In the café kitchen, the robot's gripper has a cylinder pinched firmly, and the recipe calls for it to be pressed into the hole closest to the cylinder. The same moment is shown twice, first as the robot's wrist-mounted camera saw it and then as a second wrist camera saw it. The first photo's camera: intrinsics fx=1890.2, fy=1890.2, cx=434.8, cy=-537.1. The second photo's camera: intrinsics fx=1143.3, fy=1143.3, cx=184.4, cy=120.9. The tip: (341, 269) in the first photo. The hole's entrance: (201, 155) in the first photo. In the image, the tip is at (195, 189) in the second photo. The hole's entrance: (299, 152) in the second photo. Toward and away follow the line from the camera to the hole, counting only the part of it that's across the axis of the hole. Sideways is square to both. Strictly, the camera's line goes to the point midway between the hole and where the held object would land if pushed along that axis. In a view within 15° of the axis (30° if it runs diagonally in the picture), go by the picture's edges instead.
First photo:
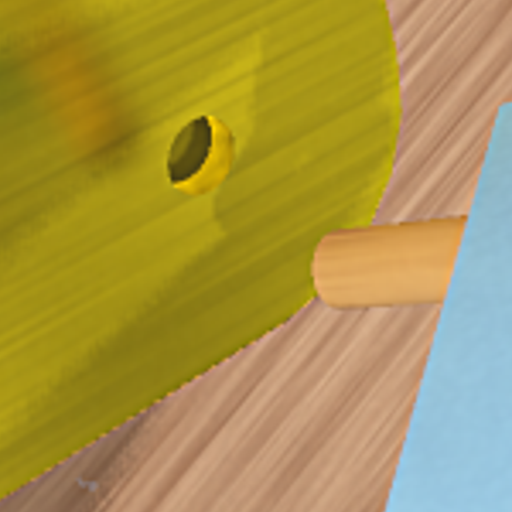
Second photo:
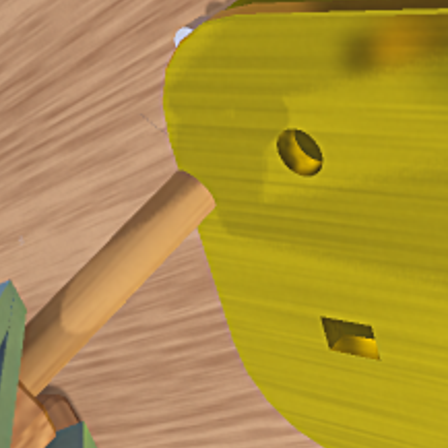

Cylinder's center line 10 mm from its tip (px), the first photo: (428, 261)
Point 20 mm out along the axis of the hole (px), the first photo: (335, 224)
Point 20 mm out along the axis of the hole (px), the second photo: (201, 238)
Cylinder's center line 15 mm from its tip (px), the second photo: (101, 286)
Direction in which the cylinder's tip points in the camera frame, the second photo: [0.66, -0.65, 0.37]
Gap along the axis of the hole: 17.9 mm
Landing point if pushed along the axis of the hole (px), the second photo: (284, 116)
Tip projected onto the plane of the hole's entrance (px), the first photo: (221, 204)
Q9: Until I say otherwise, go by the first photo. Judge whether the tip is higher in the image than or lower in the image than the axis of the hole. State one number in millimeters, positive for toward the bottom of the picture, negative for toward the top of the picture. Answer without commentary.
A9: 2.7
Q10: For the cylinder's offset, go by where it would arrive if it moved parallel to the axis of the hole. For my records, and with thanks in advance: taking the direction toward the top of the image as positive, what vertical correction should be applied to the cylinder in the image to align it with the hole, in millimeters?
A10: +2.7 mm
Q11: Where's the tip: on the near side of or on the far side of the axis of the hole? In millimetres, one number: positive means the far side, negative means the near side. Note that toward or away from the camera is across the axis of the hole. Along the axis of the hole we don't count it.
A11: 4.2
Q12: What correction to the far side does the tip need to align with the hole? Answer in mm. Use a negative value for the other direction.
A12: -4.2
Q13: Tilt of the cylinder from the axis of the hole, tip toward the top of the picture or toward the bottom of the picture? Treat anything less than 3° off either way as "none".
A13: Down
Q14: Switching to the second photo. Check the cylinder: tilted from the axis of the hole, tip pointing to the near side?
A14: Yes
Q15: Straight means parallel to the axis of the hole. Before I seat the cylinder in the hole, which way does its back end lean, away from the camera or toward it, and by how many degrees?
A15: Away from the camera, by 19 degrees.
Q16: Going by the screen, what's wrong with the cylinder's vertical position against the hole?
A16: It's high
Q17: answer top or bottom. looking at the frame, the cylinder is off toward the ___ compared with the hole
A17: top
